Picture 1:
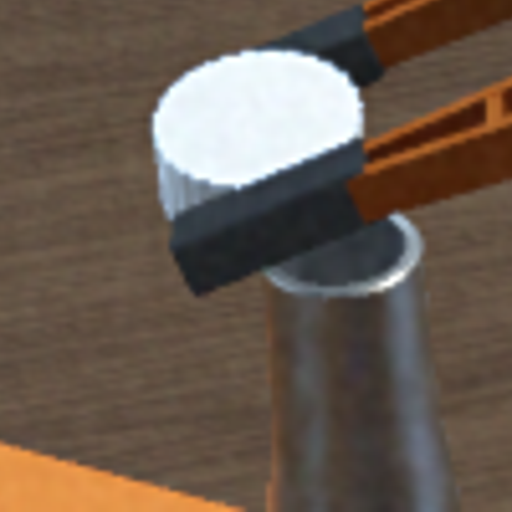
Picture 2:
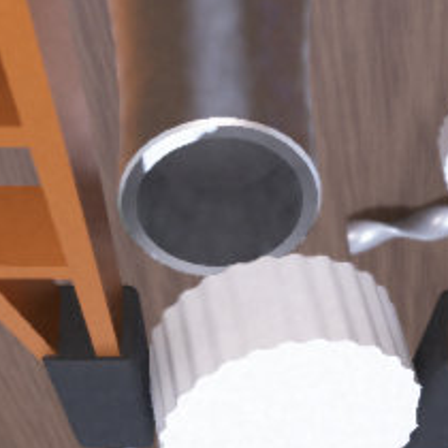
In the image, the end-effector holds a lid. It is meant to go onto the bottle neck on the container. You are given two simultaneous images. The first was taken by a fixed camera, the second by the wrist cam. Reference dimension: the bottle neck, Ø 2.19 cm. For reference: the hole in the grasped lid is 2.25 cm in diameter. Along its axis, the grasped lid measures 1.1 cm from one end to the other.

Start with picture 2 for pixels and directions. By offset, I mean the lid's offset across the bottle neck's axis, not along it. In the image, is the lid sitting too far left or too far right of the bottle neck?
Right
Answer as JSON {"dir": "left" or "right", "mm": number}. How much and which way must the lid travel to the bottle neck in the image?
{"dir": "left", "mm": 4.6}
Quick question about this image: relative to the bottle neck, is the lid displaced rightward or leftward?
It's displaced rightward.
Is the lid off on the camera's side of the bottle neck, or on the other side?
the other side
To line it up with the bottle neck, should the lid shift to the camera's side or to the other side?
the camera's side
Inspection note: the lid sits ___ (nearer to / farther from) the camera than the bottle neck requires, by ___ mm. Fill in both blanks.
Farther from, 9.0 mm
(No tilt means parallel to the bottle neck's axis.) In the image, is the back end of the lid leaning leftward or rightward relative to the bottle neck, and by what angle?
Rightward, 7°
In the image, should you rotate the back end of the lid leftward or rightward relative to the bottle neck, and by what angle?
Leftward, 7°
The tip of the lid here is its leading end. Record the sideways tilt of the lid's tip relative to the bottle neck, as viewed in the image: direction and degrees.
Left, 7°
